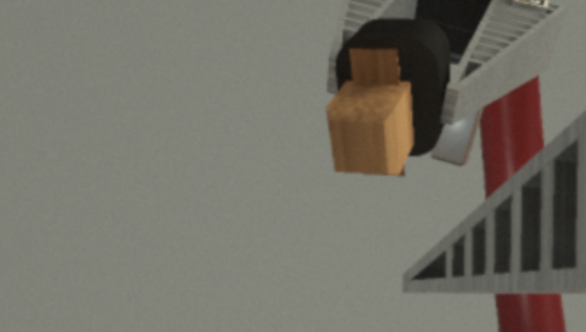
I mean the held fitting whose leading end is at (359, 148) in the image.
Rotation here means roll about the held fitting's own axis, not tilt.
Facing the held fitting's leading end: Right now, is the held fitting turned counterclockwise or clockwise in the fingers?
Counterclockwise
